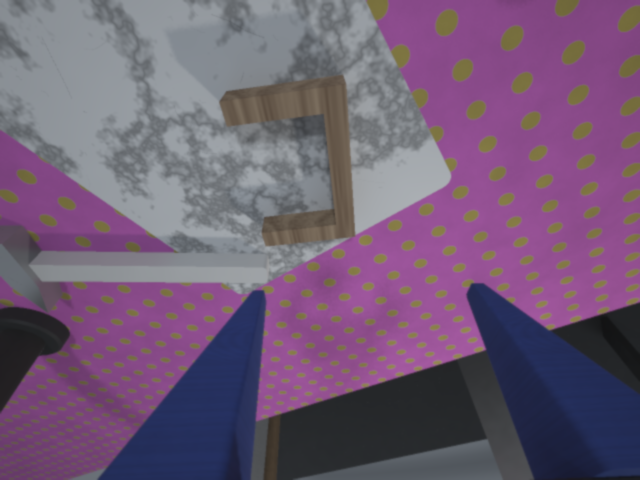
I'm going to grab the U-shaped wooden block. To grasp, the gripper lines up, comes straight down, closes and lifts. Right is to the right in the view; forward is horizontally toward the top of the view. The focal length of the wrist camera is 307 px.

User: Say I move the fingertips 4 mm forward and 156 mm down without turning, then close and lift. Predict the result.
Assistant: It's held firmly, and lifts cleanly.
